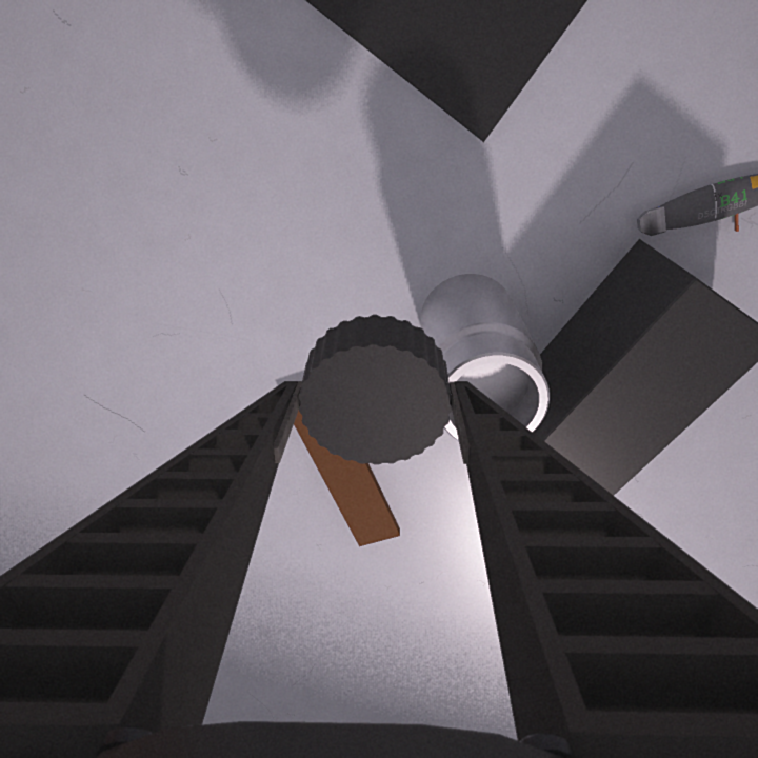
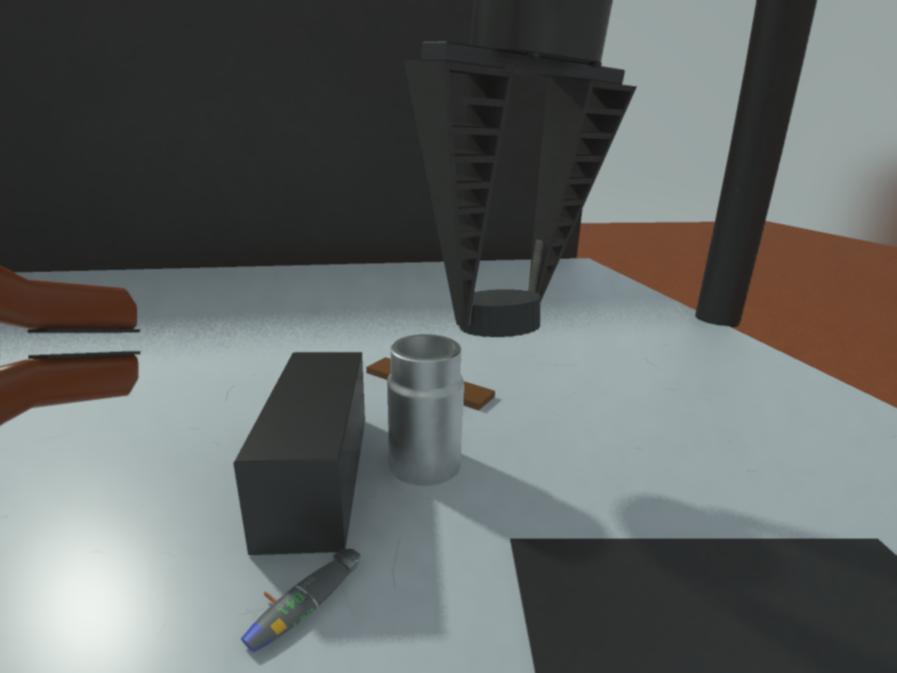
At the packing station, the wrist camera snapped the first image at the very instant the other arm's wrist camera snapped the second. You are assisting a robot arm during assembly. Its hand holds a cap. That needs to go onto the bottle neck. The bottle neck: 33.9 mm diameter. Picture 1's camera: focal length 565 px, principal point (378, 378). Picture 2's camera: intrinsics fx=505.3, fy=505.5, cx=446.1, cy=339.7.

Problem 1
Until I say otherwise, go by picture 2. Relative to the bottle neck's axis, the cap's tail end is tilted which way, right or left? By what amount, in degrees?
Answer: 5 deg left

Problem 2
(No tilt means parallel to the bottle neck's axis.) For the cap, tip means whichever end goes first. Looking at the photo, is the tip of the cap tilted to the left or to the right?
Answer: To the right.

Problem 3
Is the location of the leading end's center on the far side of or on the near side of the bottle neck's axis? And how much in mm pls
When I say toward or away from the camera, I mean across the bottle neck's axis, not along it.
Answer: 11.7 mm to the far side

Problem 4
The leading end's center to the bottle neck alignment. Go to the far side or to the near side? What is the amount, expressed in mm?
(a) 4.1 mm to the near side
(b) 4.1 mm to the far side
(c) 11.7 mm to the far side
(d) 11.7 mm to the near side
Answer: d

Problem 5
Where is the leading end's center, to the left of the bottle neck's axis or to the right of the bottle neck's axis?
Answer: right

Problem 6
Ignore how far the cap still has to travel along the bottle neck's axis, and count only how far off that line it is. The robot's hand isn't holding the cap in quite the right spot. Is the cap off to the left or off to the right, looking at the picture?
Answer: It's off to the right.

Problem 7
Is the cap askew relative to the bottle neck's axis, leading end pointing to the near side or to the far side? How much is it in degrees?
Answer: 5 deg to the near side

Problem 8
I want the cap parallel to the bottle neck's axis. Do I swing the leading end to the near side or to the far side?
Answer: far side
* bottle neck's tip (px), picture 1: (492, 403)
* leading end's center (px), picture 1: (376, 376)
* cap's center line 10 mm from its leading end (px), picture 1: (375, 398)
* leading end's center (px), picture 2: (499, 326)
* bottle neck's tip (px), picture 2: (425, 346)
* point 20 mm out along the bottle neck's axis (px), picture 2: (426, 306)
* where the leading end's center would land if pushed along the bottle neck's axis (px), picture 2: (498, 340)
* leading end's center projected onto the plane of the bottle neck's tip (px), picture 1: (376, 364)
